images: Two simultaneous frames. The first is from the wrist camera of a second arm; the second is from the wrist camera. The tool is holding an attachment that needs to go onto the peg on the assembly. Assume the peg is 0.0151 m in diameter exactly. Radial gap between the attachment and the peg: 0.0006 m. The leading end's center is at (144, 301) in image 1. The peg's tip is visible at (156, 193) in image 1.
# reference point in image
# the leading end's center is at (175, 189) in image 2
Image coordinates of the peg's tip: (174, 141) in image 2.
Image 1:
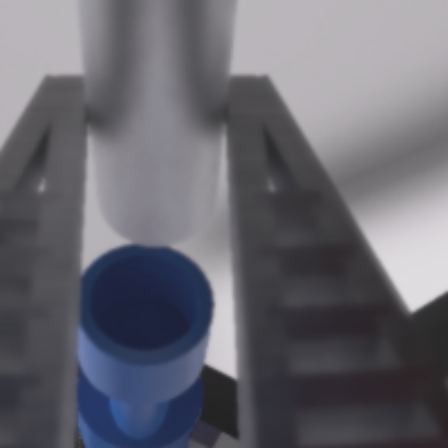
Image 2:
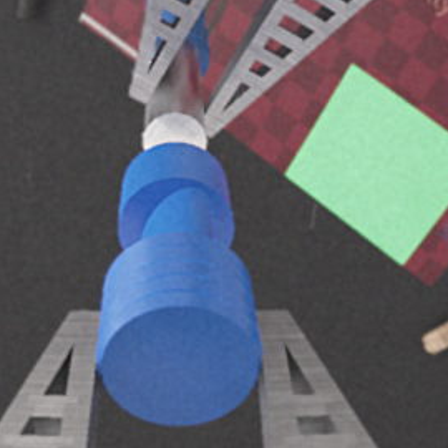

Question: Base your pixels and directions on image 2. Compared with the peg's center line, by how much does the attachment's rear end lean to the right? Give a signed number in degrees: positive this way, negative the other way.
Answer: 1

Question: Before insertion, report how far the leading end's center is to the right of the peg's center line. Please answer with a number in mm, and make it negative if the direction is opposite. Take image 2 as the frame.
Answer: 0

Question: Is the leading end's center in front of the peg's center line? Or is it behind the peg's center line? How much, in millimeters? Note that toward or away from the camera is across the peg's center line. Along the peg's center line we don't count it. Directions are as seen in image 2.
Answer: In front, 4 mm

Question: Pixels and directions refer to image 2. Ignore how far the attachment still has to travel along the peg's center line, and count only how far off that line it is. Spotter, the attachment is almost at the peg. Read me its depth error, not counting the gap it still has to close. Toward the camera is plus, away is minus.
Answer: +4 mm

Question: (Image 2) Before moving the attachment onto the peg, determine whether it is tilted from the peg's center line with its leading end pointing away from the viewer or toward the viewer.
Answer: Away

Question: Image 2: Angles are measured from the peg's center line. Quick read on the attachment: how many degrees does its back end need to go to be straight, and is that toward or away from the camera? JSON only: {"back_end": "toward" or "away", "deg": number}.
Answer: {"back_end": "away", "deg": 5}
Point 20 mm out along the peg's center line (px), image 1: (156, 257)
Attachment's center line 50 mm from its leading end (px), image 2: (179, 341)
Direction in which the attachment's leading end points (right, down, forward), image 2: [-0.02, -0.40, 0.91]
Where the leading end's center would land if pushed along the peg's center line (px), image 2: (175, 127)
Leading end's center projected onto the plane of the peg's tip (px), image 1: (141, 217)
